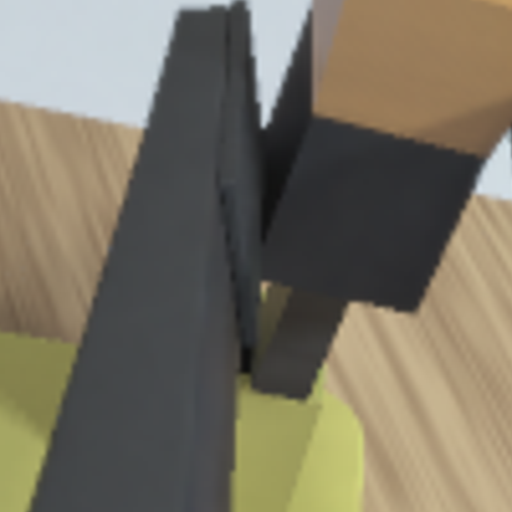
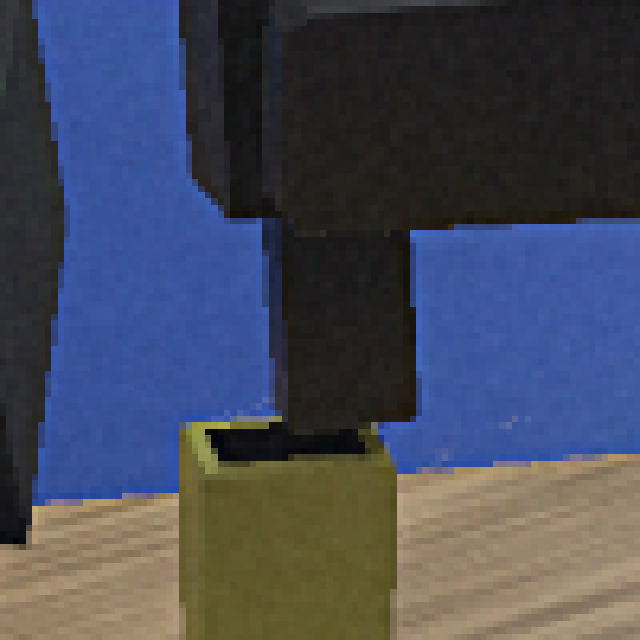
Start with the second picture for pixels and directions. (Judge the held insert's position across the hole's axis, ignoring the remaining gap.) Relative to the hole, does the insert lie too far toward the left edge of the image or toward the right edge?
It lies too far toward the right edge.
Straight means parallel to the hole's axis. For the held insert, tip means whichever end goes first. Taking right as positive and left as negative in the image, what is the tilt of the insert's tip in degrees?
3.1°
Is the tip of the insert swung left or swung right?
It's swung right.
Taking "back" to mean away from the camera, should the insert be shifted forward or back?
forward
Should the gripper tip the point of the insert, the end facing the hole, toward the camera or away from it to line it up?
Away from it
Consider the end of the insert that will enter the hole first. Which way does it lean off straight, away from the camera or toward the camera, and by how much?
Toward the camera, 4.1°
